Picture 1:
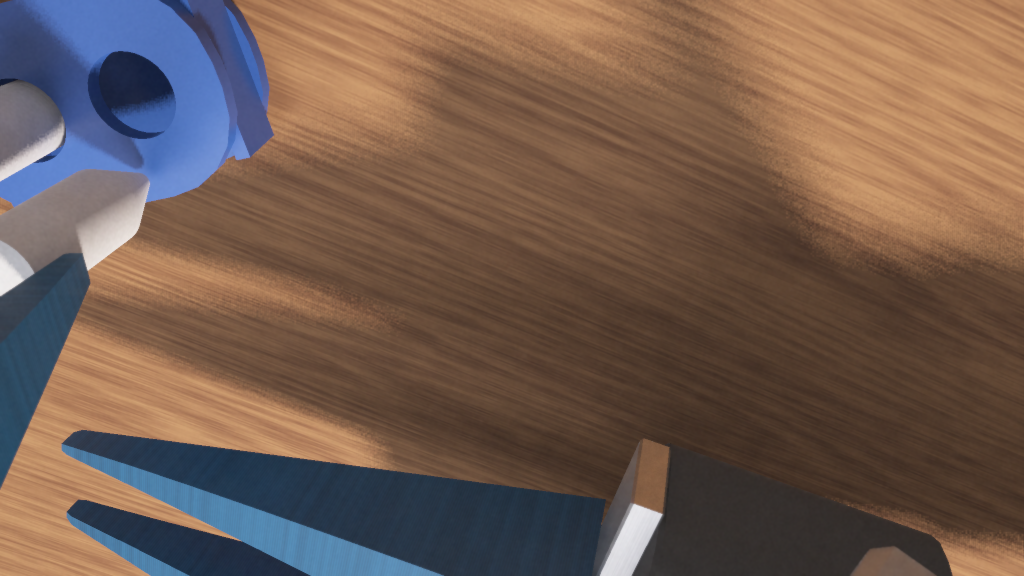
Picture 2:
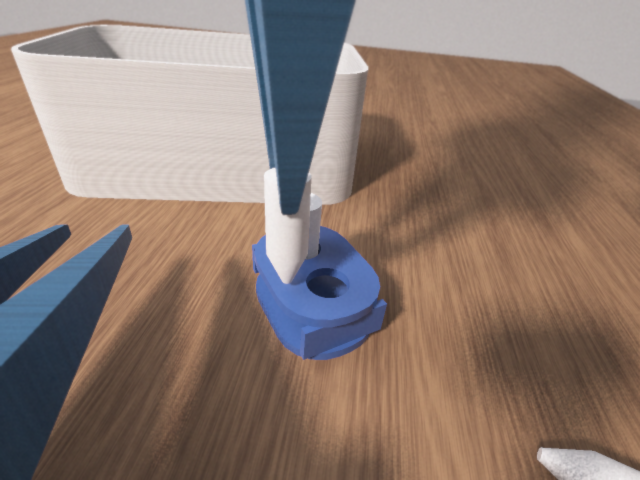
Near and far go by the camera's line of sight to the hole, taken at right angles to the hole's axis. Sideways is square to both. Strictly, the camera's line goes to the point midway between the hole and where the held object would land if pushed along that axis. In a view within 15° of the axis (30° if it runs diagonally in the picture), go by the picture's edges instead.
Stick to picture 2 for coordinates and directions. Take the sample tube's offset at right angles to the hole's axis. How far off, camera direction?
4.1 mm too close to the camera.

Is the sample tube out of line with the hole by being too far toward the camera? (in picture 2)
Yes

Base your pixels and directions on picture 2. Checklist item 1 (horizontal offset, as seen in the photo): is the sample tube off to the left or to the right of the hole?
Left

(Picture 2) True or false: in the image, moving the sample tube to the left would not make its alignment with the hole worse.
False

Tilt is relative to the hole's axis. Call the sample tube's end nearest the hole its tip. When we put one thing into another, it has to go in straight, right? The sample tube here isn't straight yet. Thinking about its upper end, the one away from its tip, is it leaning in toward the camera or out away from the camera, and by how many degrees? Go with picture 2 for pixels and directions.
Out away from the camera, 4 degrees.
